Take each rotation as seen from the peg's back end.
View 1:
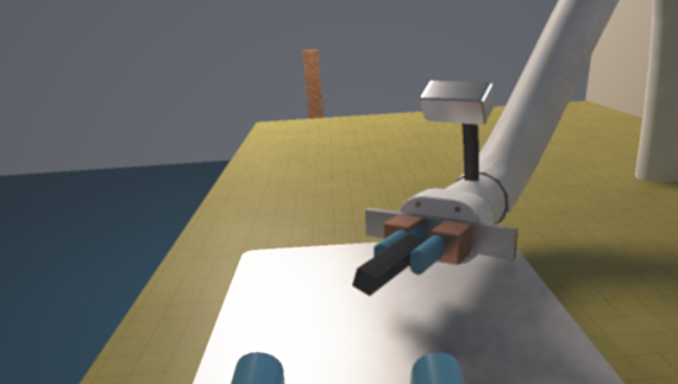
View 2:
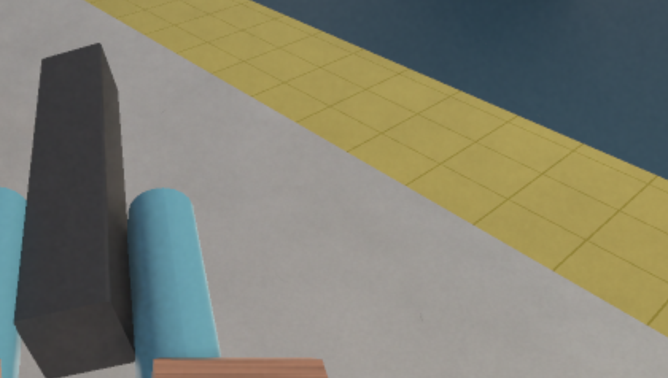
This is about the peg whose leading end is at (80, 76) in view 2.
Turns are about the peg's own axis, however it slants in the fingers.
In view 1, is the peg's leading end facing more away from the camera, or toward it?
toward

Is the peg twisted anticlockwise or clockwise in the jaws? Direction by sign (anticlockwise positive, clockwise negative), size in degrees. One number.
19
